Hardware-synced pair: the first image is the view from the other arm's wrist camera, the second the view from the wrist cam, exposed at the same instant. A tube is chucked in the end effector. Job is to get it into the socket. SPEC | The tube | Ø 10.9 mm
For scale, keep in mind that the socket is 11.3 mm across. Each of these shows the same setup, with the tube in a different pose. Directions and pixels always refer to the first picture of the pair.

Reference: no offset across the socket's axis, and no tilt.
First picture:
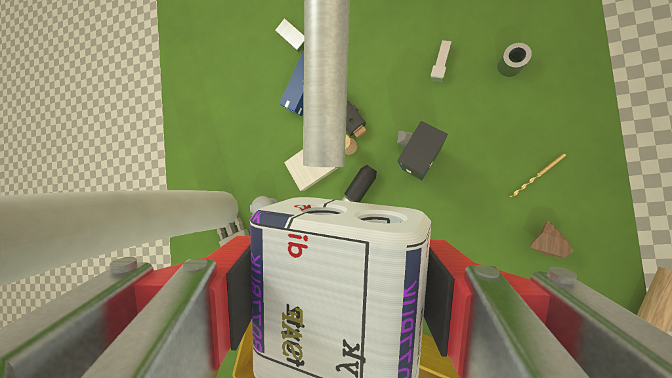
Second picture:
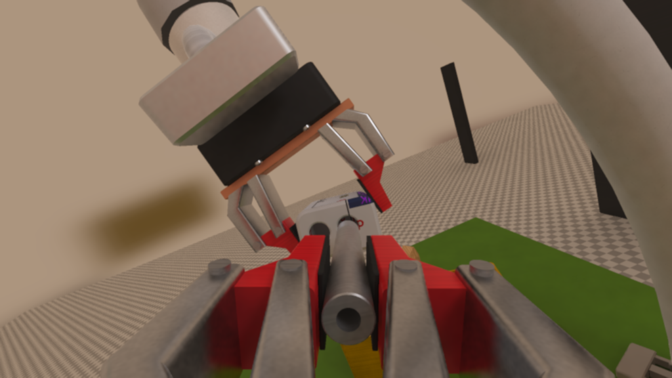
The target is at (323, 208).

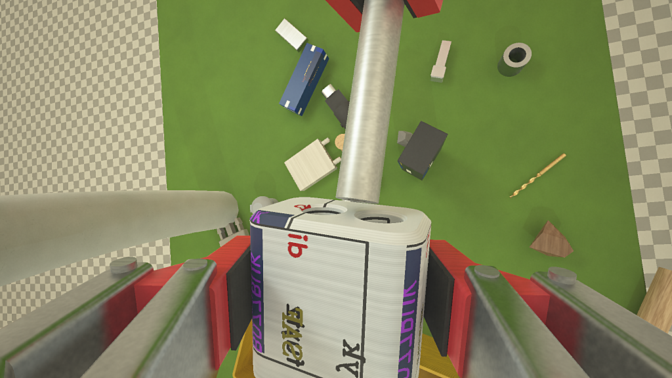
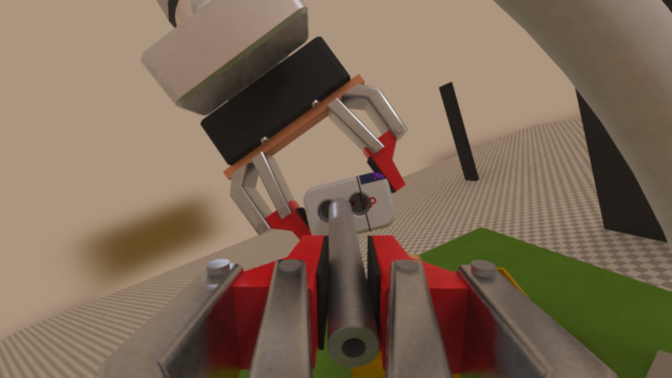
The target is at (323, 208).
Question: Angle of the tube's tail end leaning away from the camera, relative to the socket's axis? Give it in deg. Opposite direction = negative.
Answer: +15.3
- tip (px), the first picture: (356, 200)
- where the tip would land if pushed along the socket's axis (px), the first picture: (356, 213)
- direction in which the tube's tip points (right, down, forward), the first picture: [-0.14, 0.98, -0.10]

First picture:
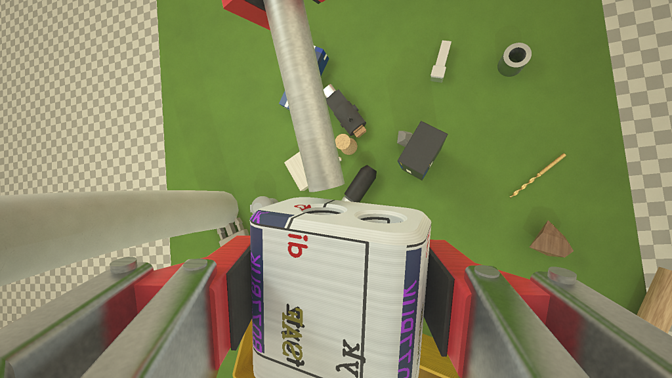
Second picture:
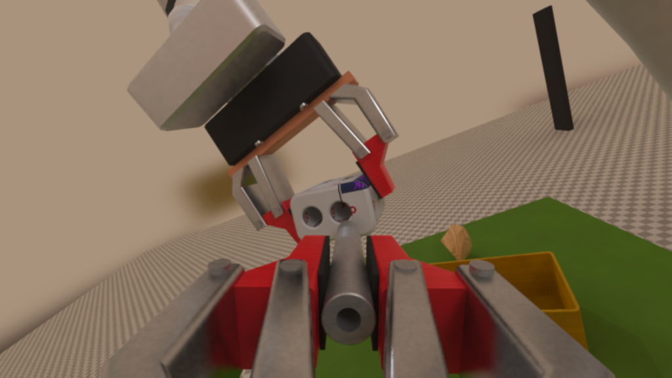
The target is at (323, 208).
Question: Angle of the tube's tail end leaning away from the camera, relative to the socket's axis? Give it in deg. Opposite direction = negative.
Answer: +3.2
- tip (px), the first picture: (327, 187)
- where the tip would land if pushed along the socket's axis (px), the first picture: (326, 201)
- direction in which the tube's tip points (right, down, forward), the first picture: [0.22, 0.97, 0.11]

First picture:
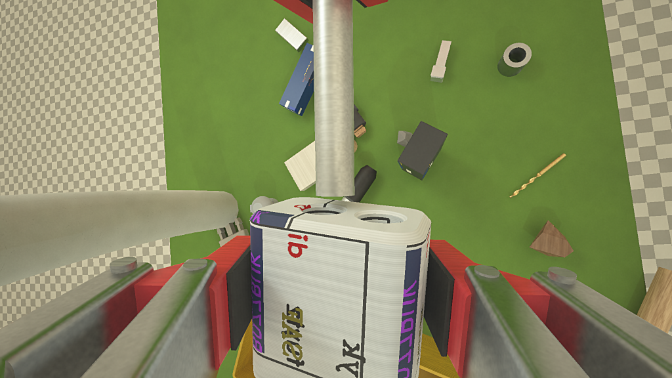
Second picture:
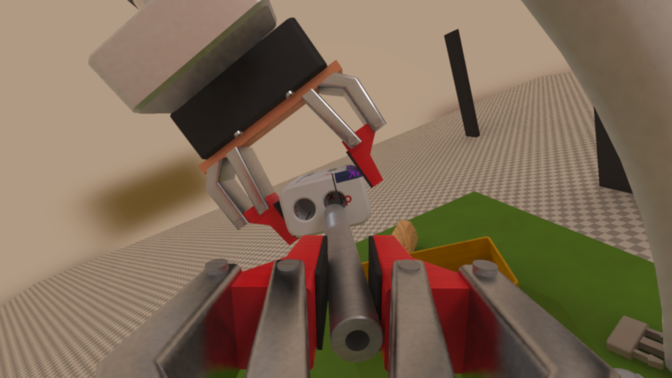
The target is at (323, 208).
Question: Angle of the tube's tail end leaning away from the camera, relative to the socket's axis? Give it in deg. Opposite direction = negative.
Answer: +6.6
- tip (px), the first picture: (335, 195)
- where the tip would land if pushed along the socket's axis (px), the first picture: (334, 205)
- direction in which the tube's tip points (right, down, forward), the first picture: [0.01, 1.00, 0.05]
